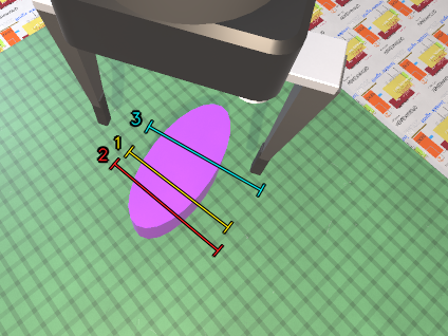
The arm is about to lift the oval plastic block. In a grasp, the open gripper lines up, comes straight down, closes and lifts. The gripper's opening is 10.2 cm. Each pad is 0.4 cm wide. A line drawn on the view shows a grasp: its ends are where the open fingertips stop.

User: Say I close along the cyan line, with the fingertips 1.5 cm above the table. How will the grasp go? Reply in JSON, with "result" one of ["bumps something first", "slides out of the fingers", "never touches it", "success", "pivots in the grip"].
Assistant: {"result": "success"}
